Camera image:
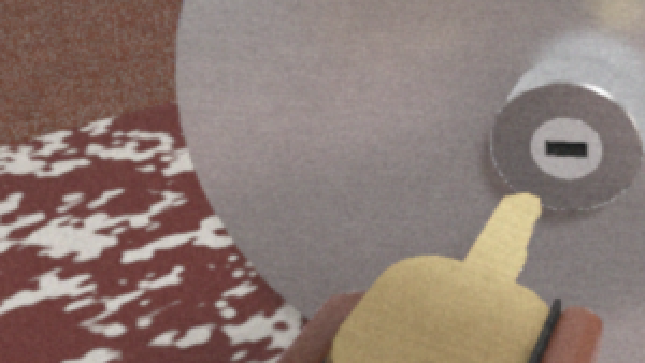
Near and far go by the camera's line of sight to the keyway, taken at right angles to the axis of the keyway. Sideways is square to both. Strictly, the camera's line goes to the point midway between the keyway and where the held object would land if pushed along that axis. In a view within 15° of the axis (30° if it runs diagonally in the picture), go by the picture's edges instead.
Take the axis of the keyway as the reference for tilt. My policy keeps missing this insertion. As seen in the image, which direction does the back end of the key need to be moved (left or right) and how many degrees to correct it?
Right, 3 degrees
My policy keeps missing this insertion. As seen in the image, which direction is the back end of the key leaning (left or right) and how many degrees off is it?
Left, 3 degrees
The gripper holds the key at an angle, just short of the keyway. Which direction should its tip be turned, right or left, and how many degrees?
Left, 3 degrees
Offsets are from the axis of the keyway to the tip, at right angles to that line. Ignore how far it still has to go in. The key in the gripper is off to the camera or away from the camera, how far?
To the camera, 5 mm.
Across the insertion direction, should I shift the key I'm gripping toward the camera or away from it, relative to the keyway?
I should shift it away from the camera.
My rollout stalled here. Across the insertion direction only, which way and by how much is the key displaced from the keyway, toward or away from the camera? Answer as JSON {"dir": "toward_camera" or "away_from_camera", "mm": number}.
{"dir": "toward_camera", "mm": 5}
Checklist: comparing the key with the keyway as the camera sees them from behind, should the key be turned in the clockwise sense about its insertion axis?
No
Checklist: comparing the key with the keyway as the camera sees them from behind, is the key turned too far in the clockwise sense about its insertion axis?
Yes
